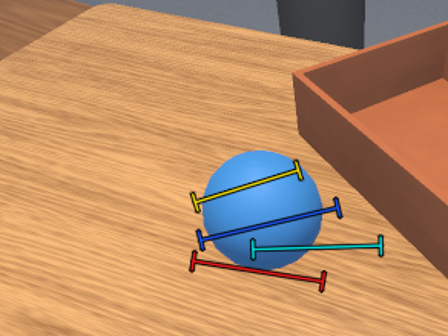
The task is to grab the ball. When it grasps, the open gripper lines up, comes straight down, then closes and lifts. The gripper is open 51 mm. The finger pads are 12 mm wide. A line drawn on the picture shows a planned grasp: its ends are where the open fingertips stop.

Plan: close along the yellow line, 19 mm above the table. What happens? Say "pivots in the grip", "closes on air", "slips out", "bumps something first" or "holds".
slips out
